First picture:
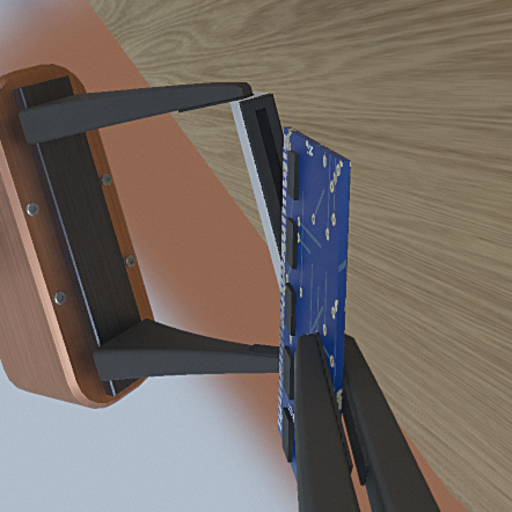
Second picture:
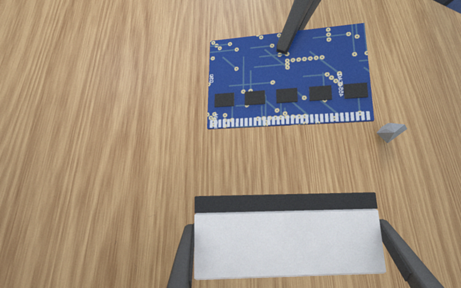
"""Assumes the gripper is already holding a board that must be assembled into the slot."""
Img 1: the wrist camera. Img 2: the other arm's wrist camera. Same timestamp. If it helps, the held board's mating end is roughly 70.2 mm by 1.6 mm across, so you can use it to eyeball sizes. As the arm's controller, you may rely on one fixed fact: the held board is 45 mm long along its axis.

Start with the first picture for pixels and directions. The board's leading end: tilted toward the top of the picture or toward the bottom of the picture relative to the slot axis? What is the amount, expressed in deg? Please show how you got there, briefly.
Leading end at (284, 283)
30 mm back along its center line: (316, 337)
If it were straight, that would be at (314, 331)
The difference has a component of 6.1 px toward the bottom of the picture
At about 5.29 px/mm, that's 6.1 / 5.29 = 1.2 mm
Its tail end leans asin(1.2 / 30) = 2° that way, so its leading end points toward the top of the picture
Answer: 2 degrees up

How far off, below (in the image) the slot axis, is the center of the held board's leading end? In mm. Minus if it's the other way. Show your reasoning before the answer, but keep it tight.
Leading end at (284, 283), slot at (294, 239)
Gap along the axis ≈ 28.8 mm
Pushed straight in, it lands at (264, 250)
Its miss has a component of 10.9 px toward the bottom of the picture
Scale that way ≈ 3.71 px/mm
Offset = 10.9 / 3.71 = 2.9 mm
Answer: 2.9

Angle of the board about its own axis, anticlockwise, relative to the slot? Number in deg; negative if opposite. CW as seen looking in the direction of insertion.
-15

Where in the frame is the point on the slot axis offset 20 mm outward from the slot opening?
(311, 259)

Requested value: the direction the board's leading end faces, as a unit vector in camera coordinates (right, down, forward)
[-0.05, -0.17, 0.98]

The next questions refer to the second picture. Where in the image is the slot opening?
(284, 194)

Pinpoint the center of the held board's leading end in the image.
(285, 125)

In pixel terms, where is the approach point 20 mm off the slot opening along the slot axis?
(281, 149)

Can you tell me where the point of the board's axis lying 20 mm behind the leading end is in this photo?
(284, 82)

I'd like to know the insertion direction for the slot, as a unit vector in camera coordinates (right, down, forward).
[0.02, 0.97, -0.23]

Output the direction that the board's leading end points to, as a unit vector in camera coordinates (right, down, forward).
[-0.02, 0.97, -0.23]

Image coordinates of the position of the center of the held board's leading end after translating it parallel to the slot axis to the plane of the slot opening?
(290, 193)

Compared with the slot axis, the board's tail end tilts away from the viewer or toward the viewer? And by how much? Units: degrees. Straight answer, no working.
1 degree away

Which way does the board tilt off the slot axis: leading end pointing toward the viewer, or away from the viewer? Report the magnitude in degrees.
1 degree toward
